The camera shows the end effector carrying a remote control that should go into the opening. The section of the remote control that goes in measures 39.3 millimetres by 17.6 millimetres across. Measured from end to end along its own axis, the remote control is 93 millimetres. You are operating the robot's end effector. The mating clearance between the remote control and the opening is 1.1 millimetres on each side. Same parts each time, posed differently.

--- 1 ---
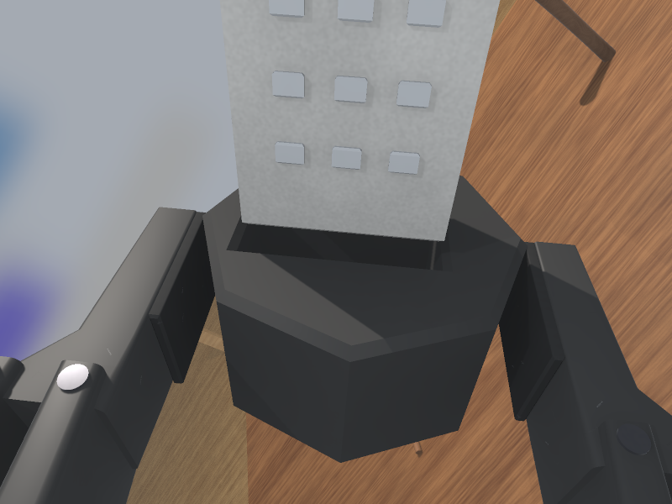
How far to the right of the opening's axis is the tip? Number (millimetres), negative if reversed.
+0.3
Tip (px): (345, 209)
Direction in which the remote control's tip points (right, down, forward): [-0.04, 0.77, 0.64]

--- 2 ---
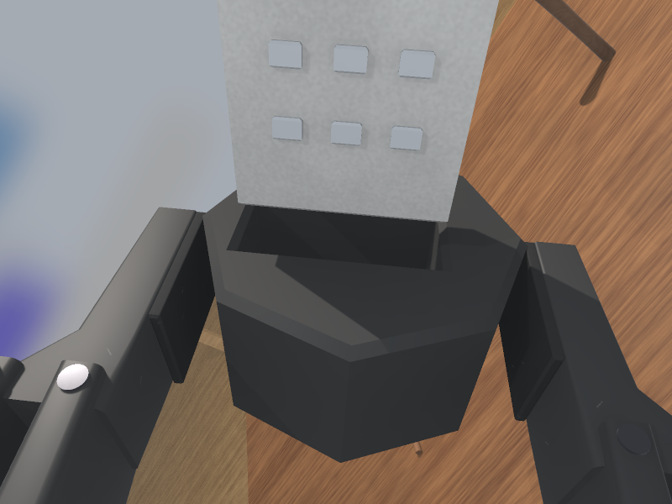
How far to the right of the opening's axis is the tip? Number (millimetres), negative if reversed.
0.0
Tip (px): (345, 190)
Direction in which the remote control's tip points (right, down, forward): [-0.04, 0.77, 0.64]

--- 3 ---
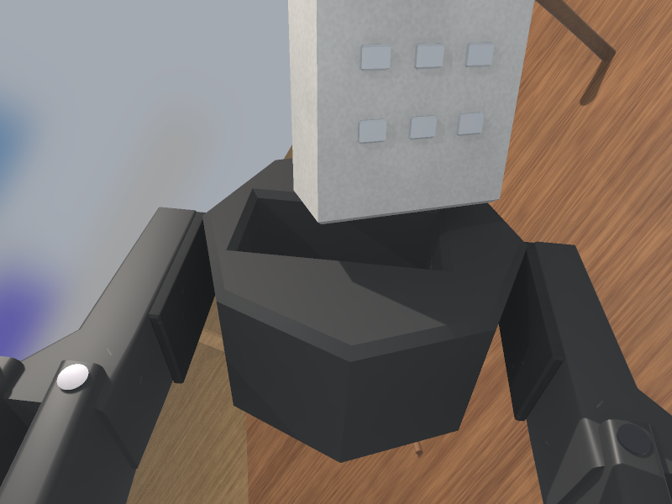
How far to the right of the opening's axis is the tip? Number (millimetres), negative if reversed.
+10.3
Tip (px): (394, 198)
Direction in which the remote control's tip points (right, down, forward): [-0.01, 0.89, 0.46]
